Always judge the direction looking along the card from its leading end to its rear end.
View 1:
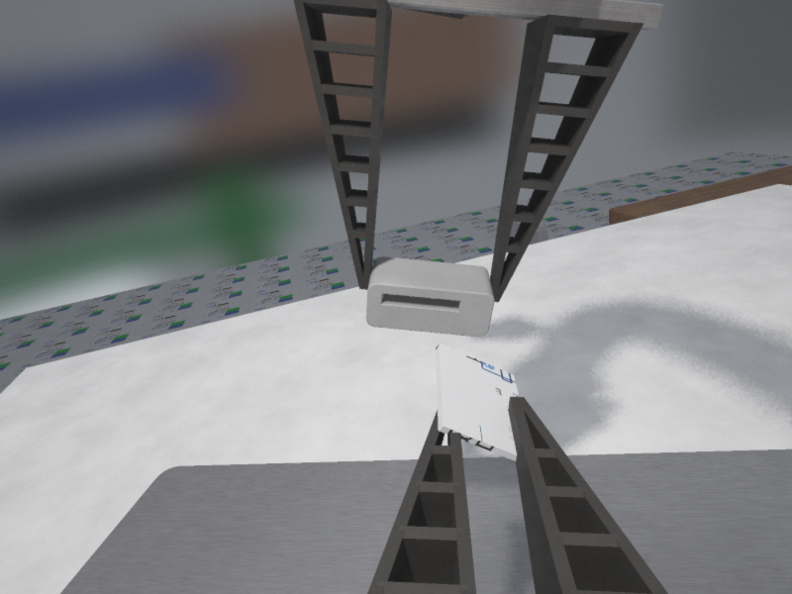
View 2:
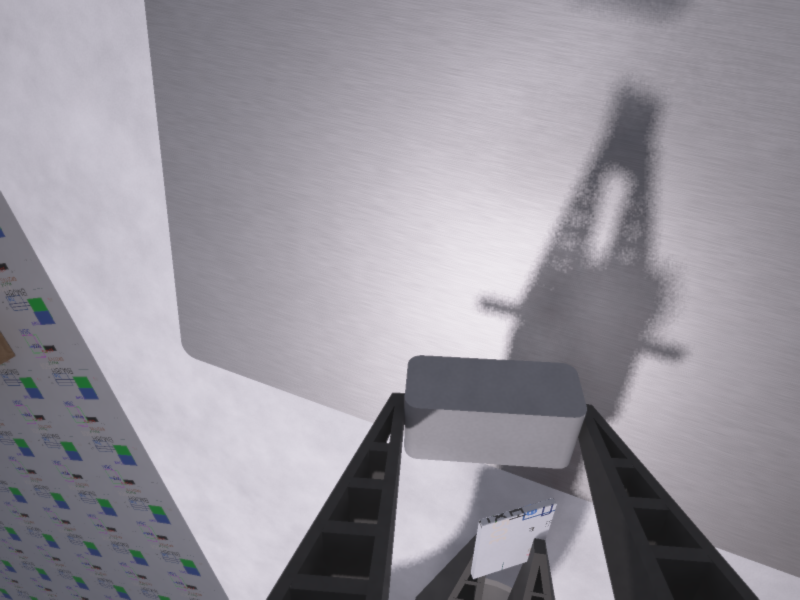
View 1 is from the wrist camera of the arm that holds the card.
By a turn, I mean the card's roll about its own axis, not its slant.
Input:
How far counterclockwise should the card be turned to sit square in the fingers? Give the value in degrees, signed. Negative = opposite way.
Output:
-26.6
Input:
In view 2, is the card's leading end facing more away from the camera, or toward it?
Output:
toward
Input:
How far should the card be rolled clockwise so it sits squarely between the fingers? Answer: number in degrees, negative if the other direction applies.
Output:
26.6
